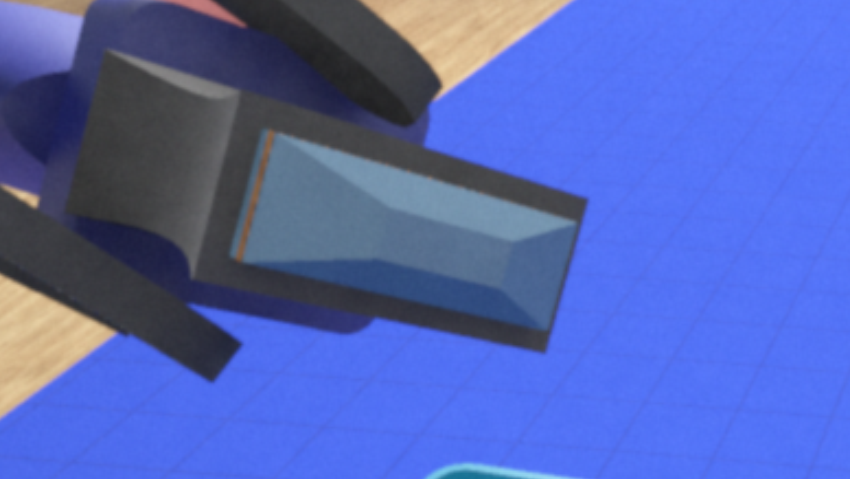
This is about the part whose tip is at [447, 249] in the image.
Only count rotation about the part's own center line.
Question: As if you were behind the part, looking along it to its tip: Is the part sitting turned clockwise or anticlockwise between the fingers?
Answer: clockwise

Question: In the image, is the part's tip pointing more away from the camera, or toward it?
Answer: toward

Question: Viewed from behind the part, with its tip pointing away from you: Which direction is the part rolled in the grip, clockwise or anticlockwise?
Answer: clockwise

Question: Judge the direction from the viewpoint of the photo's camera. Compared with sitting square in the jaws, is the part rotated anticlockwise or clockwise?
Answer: anticlockwise

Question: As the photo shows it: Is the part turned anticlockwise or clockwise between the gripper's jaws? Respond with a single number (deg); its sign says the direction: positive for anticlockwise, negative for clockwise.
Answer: 23
